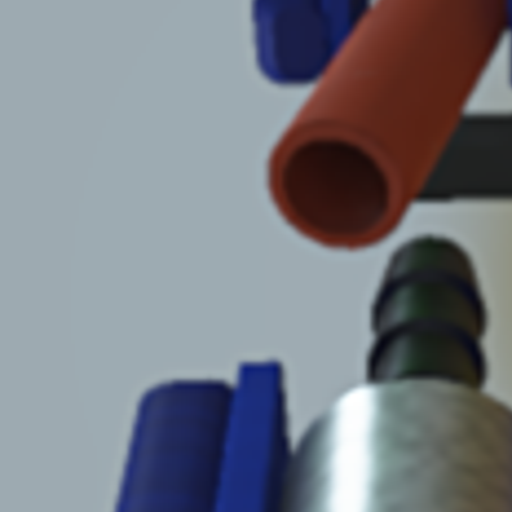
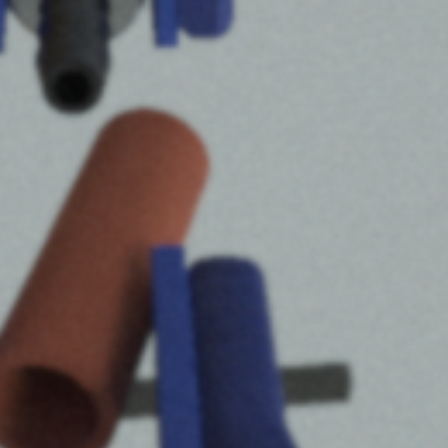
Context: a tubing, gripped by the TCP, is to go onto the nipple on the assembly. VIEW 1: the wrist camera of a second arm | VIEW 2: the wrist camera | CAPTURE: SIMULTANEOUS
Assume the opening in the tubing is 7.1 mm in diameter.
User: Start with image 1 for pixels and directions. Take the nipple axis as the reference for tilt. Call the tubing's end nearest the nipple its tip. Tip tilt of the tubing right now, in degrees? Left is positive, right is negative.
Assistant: +13.4°

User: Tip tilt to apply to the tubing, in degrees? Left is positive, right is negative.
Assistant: -13.4°

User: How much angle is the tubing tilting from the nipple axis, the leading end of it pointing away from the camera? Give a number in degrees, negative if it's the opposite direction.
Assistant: 1.7

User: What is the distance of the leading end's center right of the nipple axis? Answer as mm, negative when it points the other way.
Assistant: -6

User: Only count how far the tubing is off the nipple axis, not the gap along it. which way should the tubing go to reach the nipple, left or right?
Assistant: right

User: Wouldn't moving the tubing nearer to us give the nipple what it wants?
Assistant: Yes
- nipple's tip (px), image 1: [430, 273]
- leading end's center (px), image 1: [335, 188]
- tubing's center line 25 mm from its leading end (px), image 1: [435, 28]
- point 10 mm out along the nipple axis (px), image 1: [434, 192]
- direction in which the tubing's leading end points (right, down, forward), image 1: [-0.22, 0.51, -0.83]
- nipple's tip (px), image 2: [72, 88]
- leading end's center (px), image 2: [151, 158]
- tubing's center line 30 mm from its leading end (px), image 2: [52, 390]
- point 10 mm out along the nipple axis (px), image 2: [70, 146]
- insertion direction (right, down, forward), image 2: [-0.05, -0.50, 0.86]
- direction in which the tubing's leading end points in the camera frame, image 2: [0.18, -0.50, 0.85]
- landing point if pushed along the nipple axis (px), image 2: [147, 90]
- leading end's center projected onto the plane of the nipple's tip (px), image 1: [324, 282]
